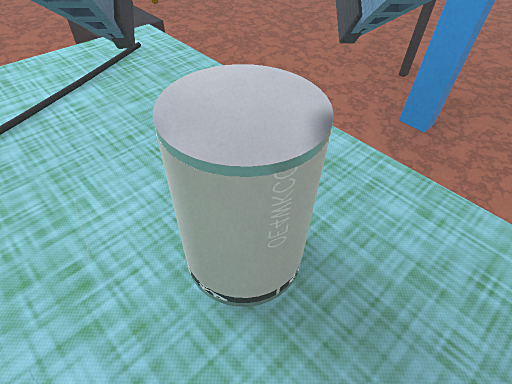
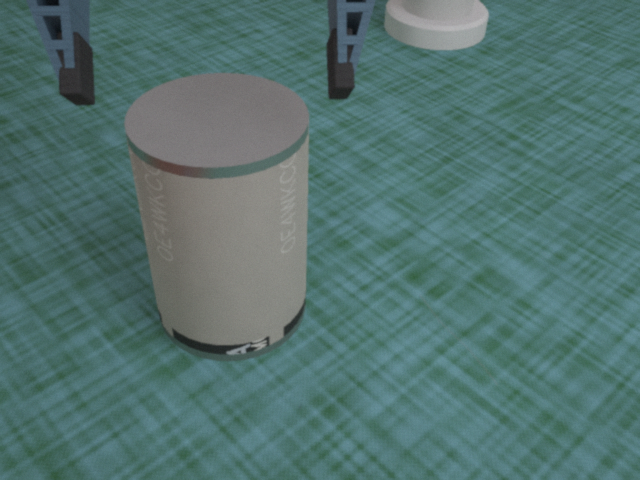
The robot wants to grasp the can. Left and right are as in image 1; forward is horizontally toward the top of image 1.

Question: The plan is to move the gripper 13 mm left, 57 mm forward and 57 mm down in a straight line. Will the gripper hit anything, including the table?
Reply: No
